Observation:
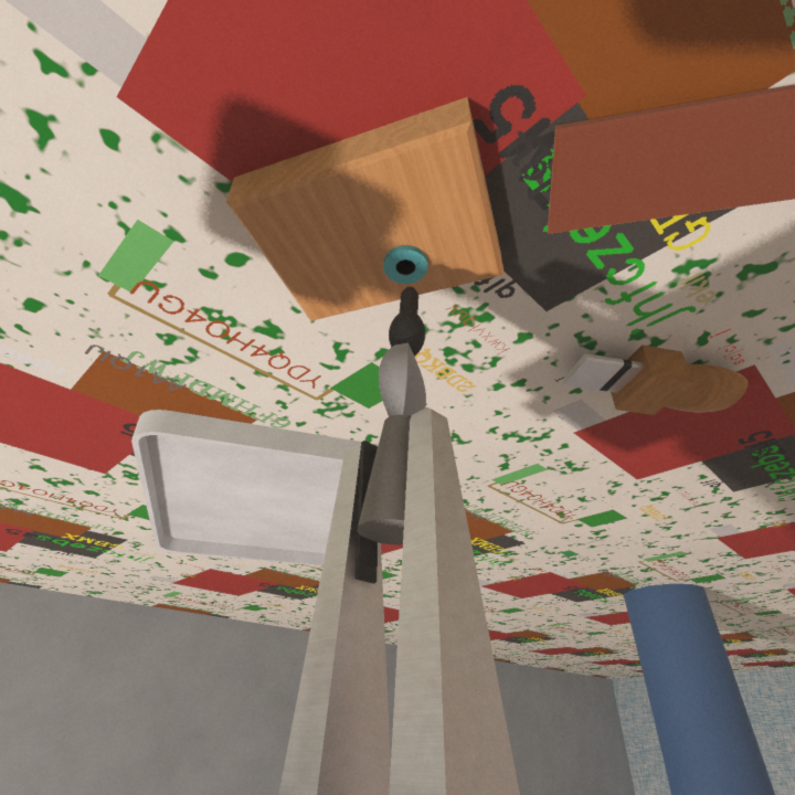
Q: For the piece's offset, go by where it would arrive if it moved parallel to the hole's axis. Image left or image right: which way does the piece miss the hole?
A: Image right

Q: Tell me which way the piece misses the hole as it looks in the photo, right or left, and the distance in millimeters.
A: Right, 1.0 millimeters

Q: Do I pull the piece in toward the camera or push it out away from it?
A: Push it out away from the camera, 2.2 mm.

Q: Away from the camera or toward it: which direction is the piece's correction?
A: Away from the camera.

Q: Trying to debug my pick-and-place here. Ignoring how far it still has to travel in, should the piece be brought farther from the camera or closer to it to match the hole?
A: Farther

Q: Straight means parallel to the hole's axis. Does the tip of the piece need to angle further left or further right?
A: Further left

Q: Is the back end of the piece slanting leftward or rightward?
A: It slants leftward.

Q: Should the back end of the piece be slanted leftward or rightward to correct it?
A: It should be slanted rightward.
